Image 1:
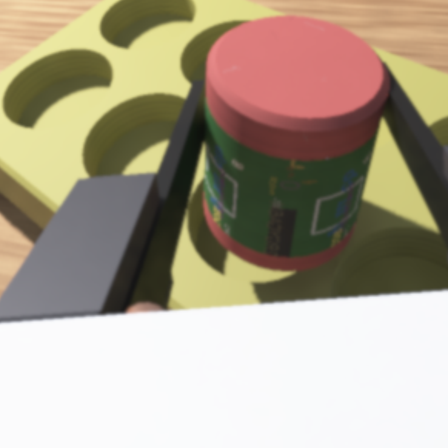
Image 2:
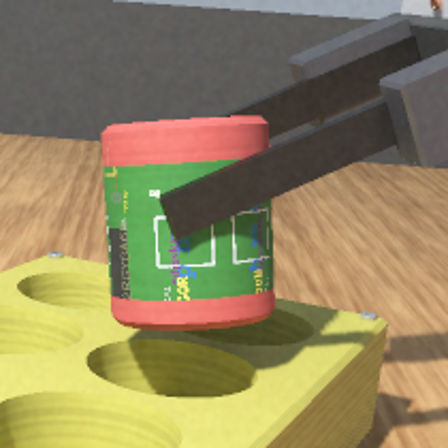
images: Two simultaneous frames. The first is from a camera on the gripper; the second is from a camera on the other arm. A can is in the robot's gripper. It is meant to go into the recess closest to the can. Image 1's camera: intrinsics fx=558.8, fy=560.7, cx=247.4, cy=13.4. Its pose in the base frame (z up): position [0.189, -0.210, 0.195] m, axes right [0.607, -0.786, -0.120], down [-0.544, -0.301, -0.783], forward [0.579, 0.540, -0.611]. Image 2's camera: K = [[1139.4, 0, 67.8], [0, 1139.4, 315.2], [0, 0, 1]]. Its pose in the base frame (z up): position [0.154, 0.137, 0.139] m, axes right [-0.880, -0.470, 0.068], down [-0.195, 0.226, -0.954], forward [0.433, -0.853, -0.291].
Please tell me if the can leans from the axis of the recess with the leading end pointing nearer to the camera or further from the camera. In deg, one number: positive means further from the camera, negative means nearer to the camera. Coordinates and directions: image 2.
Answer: -8.0
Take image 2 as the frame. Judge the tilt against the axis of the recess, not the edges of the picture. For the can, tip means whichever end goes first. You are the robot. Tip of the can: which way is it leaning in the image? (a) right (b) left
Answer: a
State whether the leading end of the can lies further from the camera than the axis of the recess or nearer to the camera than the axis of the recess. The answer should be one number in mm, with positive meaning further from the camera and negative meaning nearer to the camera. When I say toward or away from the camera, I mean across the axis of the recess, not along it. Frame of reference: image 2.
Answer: 8.9
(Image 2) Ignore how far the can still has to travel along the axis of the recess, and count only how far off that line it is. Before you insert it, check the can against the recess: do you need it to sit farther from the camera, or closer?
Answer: Closer
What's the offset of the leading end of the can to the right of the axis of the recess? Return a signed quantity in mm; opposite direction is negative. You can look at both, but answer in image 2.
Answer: 4.4
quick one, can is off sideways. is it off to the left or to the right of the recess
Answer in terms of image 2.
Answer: to the right
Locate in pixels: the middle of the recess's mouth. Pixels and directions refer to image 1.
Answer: [259, 209]
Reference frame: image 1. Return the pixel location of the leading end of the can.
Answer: [279, 206]
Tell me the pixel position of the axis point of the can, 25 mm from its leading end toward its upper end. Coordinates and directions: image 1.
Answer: [287, 144]
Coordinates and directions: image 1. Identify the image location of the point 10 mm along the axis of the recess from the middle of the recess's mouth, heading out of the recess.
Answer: [255, 190]
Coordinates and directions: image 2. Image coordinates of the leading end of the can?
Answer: [193, 318]
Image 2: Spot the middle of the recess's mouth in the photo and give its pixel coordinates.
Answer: [171, 366]
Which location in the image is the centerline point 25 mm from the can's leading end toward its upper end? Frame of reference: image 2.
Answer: [188, 227]
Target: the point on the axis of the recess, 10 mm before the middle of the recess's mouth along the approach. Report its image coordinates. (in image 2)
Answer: [175, 331]
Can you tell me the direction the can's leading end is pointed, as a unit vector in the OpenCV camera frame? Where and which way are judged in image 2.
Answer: [0.06, 0.99, 0.14]
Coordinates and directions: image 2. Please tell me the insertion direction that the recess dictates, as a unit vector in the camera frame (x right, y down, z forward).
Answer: [-0.07, 0.95, 0.29]
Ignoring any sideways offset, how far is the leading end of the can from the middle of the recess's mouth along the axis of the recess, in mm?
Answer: 11.5 mm
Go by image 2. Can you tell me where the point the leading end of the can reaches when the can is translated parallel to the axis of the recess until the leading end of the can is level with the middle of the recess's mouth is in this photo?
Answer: [188, 358]
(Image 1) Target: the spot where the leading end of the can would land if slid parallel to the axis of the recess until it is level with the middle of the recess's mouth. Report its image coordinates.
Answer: [282, 227]
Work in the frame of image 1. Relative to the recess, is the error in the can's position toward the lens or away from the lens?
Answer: Toward the lens
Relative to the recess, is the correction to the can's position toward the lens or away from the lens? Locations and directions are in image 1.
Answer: Away from the lens
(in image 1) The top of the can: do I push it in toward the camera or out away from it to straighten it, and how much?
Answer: In toward the camera, 4.6 degrees
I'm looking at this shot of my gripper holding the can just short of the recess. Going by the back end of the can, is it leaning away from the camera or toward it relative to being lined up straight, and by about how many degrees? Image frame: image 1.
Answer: Away from the camera, 4.6°
